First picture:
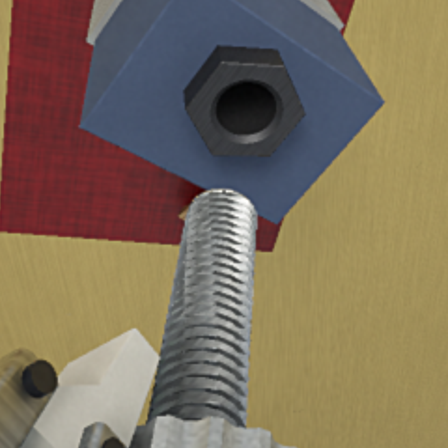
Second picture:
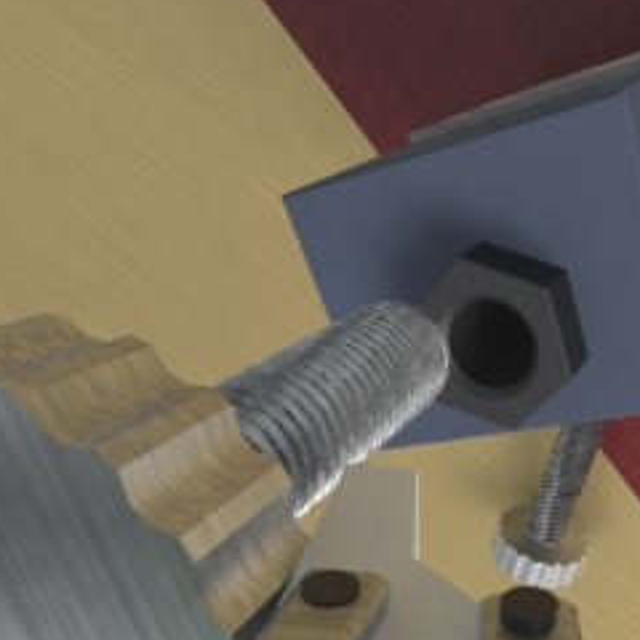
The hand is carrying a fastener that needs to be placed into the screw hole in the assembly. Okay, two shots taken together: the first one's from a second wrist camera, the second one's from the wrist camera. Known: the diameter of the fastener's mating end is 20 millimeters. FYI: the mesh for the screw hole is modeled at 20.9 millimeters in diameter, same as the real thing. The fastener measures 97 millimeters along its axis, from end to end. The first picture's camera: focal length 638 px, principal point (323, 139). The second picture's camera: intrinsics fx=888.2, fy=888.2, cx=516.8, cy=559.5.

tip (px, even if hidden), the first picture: (222, 215)
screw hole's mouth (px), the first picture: (247, 112)
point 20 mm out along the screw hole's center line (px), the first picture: (255, 143)
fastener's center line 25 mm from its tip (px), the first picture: (214, 276)
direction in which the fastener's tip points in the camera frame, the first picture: [-0.06, -0.52, 0.85]
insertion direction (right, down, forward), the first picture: [-0.22, -0.52, 0.82]
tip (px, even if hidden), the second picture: (397, 355)
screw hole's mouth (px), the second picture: (486, 348)
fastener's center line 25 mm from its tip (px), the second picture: (340, 396)
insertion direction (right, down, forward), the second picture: [0.35, -0.54, 0.77]
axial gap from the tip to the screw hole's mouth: 44.1 mm
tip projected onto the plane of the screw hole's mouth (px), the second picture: (489, 282)
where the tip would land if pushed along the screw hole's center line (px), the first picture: (210, 135)
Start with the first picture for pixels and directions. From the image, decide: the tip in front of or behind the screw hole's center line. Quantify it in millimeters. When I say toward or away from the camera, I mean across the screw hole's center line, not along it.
6.0 mm behind
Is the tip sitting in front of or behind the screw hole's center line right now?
behind
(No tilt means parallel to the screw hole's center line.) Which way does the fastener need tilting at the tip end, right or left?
Left
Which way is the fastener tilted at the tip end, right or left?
Right
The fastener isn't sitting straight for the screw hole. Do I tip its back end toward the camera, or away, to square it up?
Away
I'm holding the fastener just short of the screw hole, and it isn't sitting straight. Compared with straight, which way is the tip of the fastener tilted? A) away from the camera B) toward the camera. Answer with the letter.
A
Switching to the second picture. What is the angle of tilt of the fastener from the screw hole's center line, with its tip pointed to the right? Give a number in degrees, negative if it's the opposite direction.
-6
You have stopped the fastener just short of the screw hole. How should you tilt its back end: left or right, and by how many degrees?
Left, 6°
